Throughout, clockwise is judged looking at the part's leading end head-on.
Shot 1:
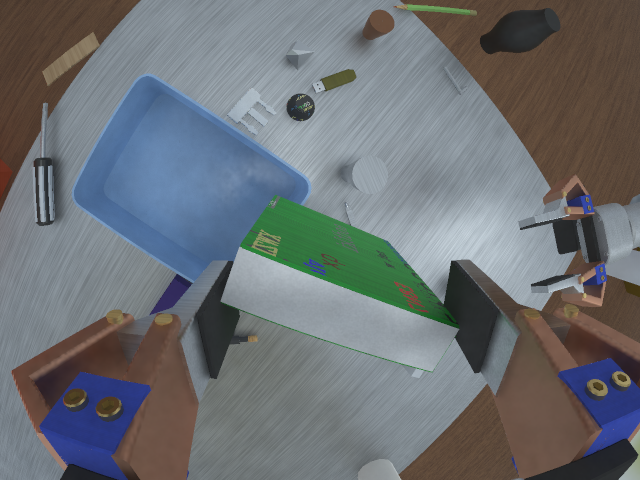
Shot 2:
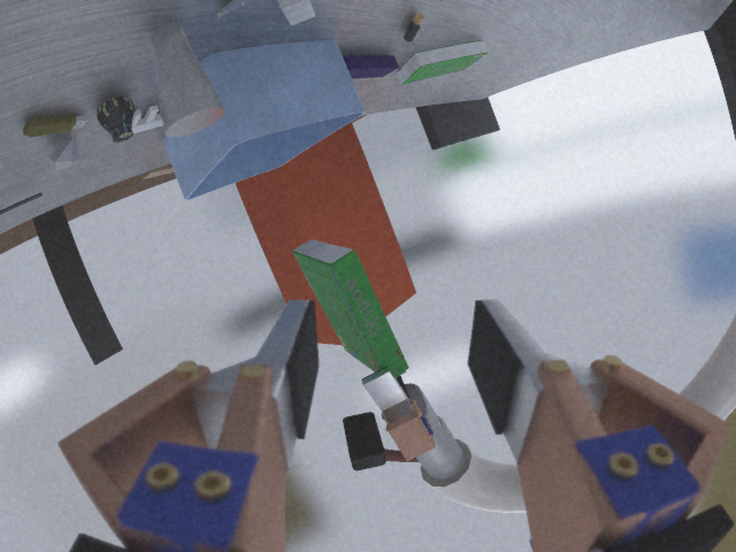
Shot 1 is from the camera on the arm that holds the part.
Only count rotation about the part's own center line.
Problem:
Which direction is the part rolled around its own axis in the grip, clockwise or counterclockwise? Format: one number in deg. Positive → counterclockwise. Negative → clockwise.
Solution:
+23
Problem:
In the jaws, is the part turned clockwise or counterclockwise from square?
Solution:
Counterclockwise
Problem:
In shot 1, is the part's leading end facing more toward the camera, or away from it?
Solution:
Away
